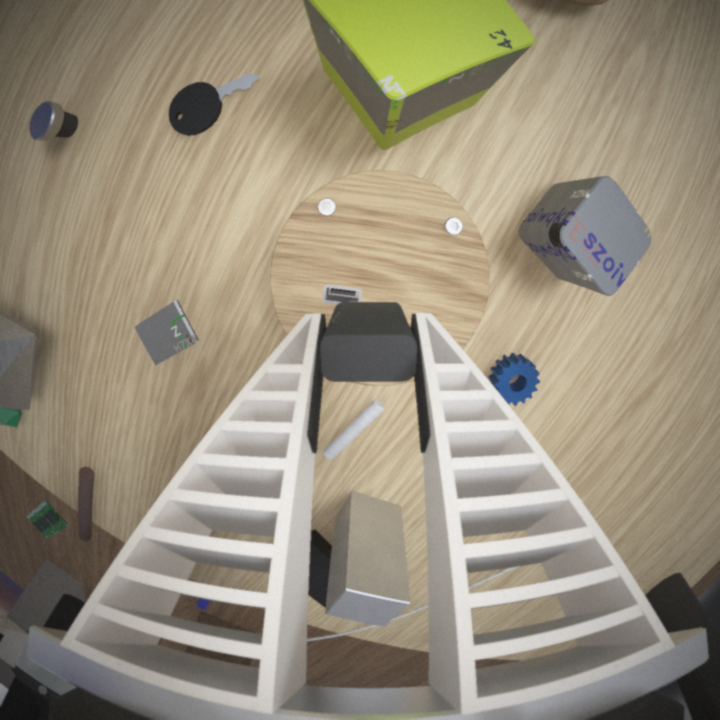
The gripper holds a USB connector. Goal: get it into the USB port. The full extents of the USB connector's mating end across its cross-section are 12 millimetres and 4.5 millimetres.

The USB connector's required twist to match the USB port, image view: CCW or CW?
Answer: CW
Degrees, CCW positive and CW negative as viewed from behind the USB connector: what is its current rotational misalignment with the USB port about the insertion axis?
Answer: 8°
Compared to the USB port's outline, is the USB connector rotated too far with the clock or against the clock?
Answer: against
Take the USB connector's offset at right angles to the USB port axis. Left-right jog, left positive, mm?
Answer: 9.7 mm
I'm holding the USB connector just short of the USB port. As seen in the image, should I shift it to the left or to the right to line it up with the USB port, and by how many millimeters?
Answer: To the left, 9.7 mm
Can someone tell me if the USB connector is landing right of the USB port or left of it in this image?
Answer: It's landing right of it.
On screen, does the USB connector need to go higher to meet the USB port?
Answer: No
